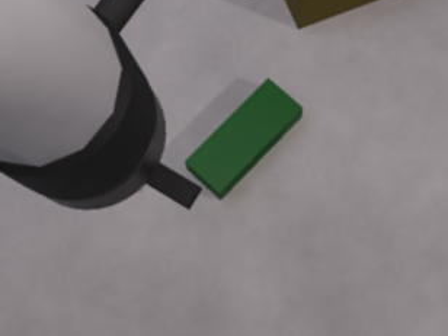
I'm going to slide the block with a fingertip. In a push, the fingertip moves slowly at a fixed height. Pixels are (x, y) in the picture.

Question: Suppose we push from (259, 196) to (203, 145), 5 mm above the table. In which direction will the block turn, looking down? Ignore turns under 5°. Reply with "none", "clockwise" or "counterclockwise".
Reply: clockwise
